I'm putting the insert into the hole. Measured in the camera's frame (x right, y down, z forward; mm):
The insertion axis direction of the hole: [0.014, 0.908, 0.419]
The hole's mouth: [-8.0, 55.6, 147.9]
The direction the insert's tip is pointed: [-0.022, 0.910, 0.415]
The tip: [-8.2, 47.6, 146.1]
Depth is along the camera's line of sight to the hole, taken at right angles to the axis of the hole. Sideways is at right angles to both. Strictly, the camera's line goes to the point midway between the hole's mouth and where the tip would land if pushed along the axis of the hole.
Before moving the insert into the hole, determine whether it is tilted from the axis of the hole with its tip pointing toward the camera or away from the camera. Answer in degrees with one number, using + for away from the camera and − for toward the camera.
-0.1
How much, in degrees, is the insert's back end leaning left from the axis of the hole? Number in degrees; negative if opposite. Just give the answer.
-2.1
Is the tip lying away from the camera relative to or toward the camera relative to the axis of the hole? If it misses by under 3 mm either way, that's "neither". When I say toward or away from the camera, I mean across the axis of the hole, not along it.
neither
